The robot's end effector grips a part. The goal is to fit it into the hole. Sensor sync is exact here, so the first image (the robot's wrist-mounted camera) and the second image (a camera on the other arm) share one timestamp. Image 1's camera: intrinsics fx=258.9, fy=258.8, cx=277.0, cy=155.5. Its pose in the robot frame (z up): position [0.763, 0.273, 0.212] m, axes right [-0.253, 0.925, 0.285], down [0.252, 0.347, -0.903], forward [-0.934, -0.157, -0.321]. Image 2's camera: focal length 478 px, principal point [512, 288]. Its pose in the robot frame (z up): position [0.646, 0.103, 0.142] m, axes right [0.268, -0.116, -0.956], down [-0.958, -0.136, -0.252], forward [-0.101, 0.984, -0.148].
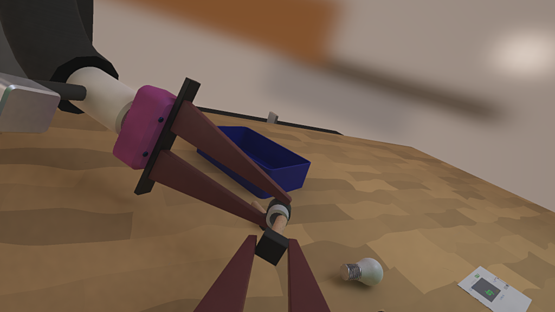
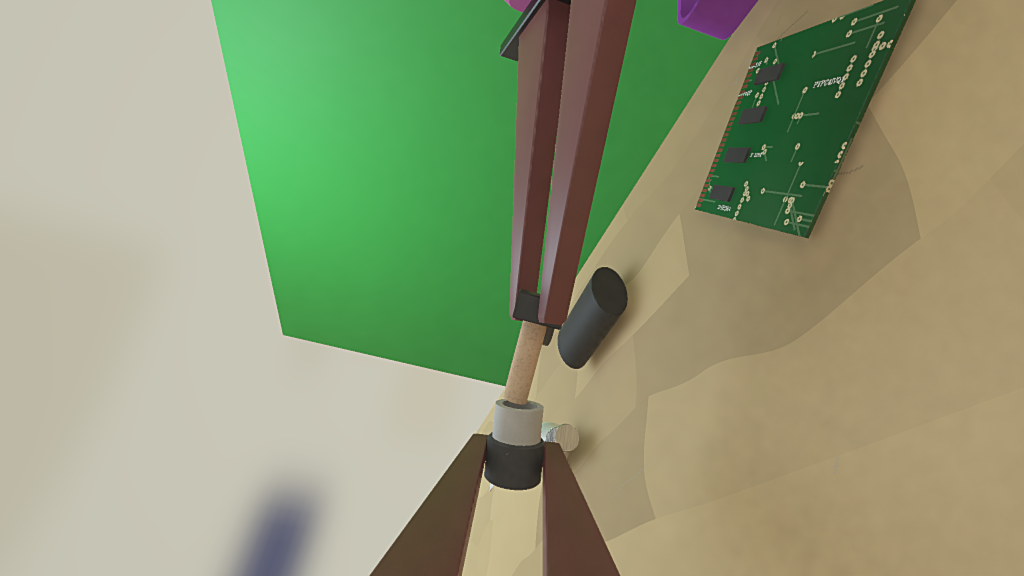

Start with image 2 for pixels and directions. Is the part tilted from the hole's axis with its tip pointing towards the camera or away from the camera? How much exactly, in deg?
Away, 2.9°
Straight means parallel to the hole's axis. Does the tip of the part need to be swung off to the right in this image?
Yes.
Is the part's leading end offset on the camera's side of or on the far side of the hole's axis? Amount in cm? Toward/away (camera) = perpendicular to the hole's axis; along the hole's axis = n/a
Far side, 0.31 cm
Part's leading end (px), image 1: [281, 220]
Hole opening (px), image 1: [276, 220]
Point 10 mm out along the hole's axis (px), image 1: [275, 225]
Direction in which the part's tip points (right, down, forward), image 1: [0.21, -0.26, 0.94]
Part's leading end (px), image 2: [514, 399]
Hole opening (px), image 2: [519, 404]
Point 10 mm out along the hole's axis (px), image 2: [522, 375]
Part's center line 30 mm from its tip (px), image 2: [536, 317]
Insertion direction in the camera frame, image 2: [-0.10, 1.00, 0.00]
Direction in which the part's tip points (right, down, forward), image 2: [-0.25, 0.97, 0.06]
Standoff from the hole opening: 0.08 cm
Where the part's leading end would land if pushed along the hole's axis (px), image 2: [514, 401]
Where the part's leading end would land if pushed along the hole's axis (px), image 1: [281, 220]
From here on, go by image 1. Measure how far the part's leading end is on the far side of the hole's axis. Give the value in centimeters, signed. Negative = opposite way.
-0.09
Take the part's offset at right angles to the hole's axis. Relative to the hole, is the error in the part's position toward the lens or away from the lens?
Toward the lens
